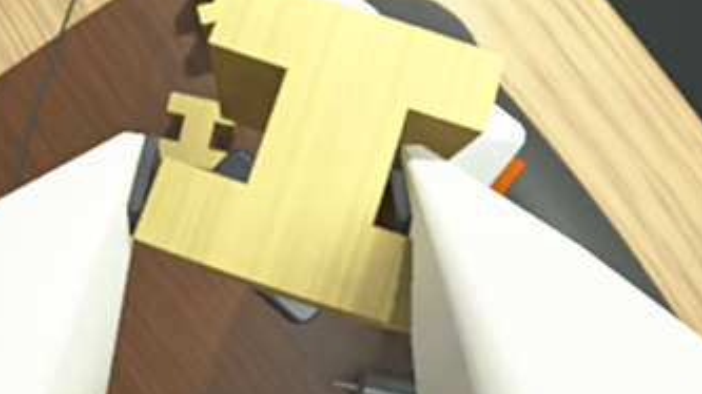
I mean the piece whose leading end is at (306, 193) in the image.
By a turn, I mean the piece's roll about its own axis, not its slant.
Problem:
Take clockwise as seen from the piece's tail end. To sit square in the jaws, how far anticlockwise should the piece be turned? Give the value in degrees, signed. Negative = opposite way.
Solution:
16.6

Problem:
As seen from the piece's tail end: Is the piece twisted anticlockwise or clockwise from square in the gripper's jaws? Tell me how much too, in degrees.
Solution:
clockwise, 16.6 degrees

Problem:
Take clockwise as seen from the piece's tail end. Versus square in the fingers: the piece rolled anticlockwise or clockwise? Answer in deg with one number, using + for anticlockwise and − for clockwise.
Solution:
-16.6

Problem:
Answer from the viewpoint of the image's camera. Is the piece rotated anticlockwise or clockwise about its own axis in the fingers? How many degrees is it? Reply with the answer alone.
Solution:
clockwise, 16.6 degrees
